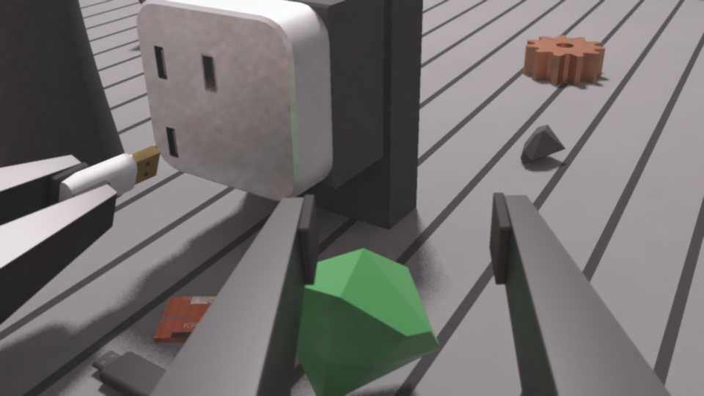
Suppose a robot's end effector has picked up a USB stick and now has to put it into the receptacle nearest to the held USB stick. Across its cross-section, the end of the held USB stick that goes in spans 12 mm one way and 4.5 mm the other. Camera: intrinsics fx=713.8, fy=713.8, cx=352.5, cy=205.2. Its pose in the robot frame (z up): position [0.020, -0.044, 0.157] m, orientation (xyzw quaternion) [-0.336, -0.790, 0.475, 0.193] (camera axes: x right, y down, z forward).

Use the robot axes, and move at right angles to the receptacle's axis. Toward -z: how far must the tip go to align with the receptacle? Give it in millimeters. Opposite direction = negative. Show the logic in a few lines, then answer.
Move toward the bottom of the picture ≈ -3.4 mm, along [-0.09, 0.47, -0.88]
Move away from the viewer ≈ 0.9 mm, along [0.17, -0.86, -0.48]
z: -3.4 × -0.88 + 0.9 × -0.48 = 2.6 mm
=> -2.6

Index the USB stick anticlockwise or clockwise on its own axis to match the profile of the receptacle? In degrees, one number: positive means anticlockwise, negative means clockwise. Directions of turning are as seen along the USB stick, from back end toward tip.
23

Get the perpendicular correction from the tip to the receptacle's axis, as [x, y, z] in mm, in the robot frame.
[0.5, -2.4, 2.5]

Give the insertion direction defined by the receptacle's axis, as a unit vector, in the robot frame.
[-0.98, -0.19, 0.00]

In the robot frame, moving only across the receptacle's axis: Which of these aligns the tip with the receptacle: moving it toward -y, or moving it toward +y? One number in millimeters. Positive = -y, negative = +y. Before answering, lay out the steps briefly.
Move toward the bottom of the picture ≈ -3.4 mm, along [-0.09, 0.47, -0.88]
Move away from the viewer ≈ 0.9 mm, along [0.17, -0.86, -0.48]
y: -3.4 × 0.47 + 0.9 × -0.86 = -2.4 mm
=> 2.4

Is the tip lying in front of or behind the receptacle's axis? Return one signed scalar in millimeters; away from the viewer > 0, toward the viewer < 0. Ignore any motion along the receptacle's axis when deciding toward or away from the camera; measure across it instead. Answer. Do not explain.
-0.9
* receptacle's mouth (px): (172, 142)
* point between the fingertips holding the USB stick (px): (96, 189)
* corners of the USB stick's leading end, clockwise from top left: (153, 144), (161, 151), (156, 175), (148, 168)
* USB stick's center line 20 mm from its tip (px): (111, 179)
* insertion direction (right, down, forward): [0.55, -0.40, 0.73]
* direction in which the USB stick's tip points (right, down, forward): [0.58, -0.38, 0.72]
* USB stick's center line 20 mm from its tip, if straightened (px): (112, 180)
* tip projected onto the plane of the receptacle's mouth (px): (177, 149)
